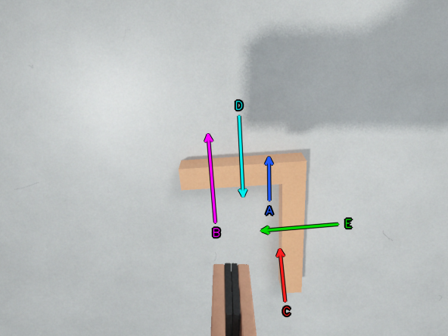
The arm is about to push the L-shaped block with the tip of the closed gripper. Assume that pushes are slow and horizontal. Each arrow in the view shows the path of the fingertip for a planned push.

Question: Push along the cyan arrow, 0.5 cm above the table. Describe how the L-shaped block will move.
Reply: It slides, and turns counterclockwise by about 15° (seen from above).
